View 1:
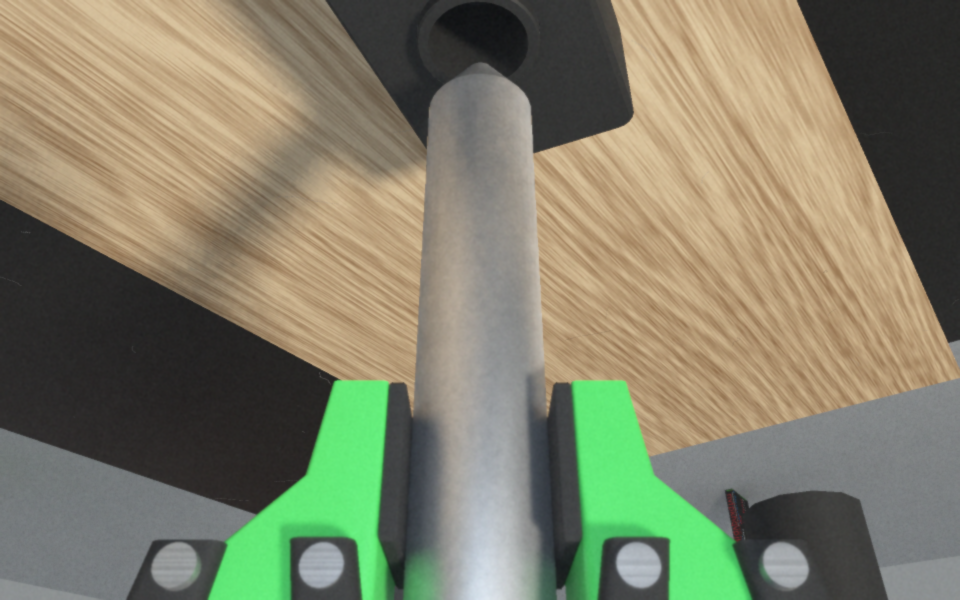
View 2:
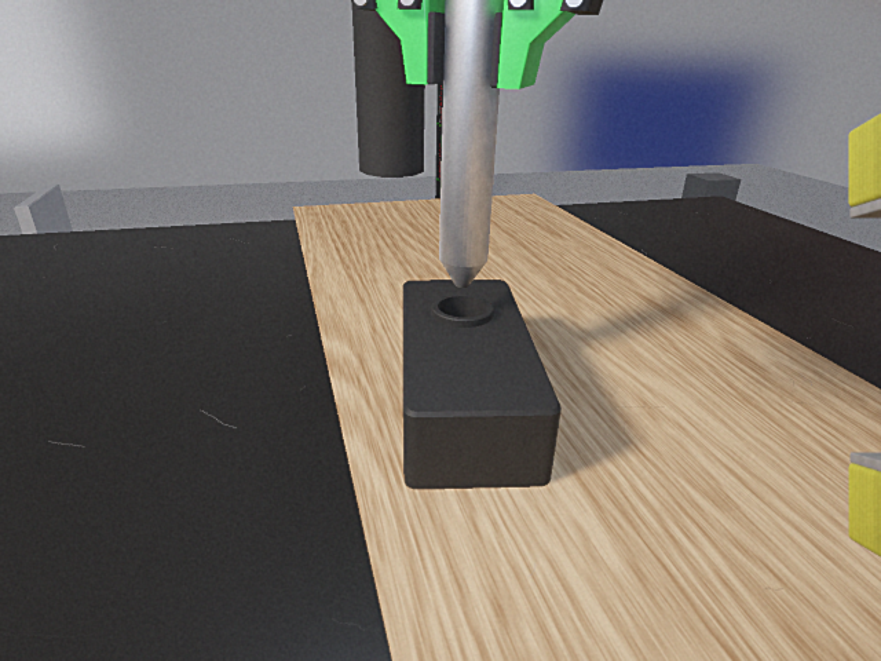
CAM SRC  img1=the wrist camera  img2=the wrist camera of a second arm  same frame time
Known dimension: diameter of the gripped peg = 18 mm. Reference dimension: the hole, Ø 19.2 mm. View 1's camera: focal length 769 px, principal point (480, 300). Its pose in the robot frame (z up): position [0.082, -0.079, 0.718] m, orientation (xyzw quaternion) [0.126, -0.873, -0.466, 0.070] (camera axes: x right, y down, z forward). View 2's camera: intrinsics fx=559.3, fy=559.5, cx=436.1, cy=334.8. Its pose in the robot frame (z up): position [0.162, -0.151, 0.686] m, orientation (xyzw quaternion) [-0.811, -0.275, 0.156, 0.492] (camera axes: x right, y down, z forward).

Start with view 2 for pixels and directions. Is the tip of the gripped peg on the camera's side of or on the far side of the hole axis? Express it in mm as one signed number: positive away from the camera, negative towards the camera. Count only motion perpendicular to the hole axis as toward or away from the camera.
-1
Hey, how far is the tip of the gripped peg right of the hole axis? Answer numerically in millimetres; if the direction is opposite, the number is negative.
-1
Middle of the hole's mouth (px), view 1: (478, 45)
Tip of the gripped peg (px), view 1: (480, 73)
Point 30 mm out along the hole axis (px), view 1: (478, 159)
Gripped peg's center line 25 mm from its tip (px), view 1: (480, 174)
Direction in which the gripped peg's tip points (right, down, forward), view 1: [0.00, -0.83, 0.56]
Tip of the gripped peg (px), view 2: (462, 285)
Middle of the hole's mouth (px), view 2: (462, 306)
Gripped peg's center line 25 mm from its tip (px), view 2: (465, 220)
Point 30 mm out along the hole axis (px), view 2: (465, 230)
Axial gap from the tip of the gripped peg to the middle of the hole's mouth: 9 mm
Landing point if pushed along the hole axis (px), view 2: (461, 307)
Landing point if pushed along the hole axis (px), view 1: (479, 42)
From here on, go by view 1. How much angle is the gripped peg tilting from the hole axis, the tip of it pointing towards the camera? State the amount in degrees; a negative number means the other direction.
0.0
